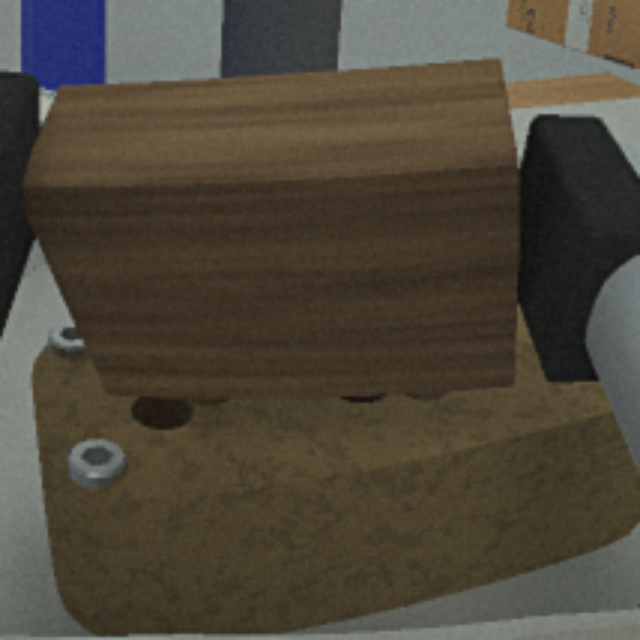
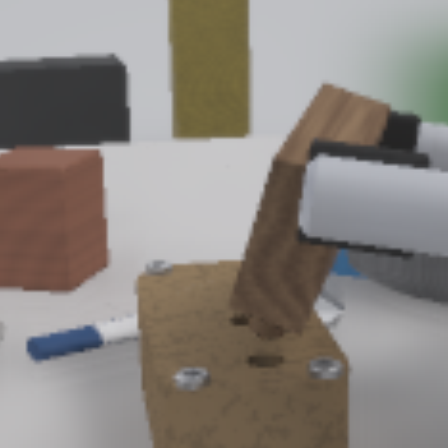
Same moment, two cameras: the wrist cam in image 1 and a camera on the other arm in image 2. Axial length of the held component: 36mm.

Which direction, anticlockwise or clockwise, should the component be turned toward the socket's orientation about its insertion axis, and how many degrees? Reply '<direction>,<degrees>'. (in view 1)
anticlockwise,22
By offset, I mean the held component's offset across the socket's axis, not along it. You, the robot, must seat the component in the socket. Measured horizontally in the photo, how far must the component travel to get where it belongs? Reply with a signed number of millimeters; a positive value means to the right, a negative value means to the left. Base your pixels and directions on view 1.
-5.7 mm
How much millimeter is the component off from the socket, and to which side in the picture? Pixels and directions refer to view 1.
5.7 mm to the right
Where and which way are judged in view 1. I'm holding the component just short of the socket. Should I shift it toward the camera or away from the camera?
I should shift it away from the camera.
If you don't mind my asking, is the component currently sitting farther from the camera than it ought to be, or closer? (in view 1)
closer
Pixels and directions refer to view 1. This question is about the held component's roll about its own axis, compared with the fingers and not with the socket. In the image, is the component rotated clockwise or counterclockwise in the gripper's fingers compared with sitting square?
clockwise
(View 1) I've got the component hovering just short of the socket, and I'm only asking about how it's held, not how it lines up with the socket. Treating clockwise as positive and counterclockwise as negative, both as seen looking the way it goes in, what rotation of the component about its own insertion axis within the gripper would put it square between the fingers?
-5°
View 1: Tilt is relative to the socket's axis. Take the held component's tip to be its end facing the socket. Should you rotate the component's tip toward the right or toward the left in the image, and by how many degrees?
Toward the left, 10°
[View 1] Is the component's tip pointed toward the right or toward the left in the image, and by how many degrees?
Toward the right, 10°
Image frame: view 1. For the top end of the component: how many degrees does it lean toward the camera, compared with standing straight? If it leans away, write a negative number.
+19°
